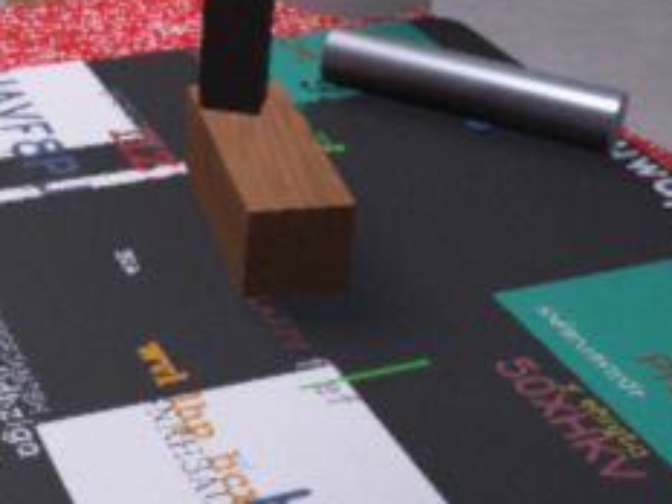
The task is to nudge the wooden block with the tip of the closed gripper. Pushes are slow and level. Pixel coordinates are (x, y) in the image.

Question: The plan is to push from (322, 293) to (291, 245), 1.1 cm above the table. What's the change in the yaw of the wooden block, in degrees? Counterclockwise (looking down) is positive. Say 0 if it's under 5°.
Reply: 0
